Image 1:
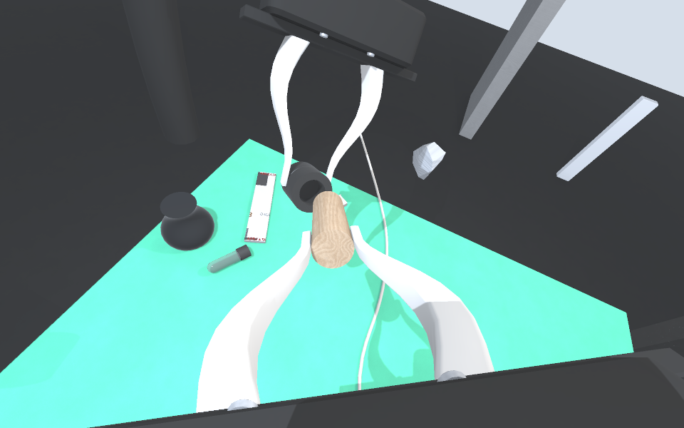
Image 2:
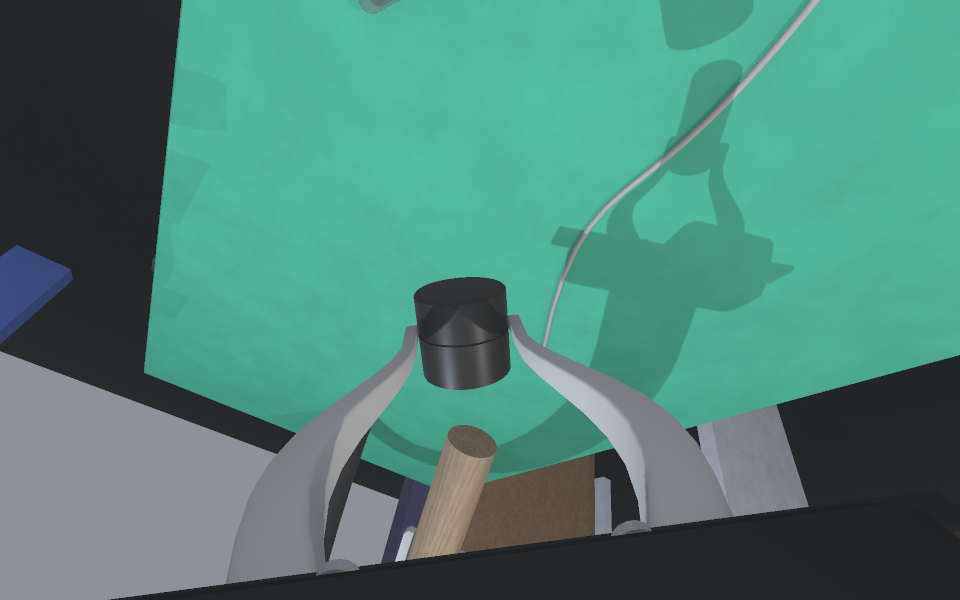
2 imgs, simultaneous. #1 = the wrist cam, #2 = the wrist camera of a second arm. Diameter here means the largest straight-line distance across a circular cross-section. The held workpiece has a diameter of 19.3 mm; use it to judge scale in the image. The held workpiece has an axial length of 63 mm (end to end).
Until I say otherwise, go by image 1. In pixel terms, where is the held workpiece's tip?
(327, 205)

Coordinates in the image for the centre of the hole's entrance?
(312, 192)

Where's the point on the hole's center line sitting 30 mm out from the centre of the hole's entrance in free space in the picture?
(328, 208)

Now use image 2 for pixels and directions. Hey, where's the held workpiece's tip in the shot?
(472, 440)

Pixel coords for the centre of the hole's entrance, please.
(467, 367)

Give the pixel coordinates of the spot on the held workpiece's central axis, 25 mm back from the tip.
(454, 493)

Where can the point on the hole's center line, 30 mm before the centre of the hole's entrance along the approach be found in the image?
(474, 438)

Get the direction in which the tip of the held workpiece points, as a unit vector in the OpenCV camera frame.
[0.29, -0.92, -0.25]

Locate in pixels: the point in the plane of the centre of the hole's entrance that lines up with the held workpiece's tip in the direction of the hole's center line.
(465, 370)

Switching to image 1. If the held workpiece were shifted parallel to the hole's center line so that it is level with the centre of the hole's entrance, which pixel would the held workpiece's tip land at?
(312, 190)

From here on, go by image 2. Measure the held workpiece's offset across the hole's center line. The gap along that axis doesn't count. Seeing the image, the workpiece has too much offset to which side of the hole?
The left

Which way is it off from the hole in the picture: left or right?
Left

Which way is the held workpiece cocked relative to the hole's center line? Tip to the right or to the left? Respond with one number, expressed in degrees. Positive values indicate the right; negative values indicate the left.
+21.5

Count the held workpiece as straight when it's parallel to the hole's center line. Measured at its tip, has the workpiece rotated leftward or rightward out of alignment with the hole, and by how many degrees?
Rightward, 21.5°

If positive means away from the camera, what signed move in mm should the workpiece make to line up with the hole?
+2 mm

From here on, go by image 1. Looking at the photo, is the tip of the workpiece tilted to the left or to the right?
To the right.

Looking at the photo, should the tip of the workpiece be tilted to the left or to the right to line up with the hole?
To the left.
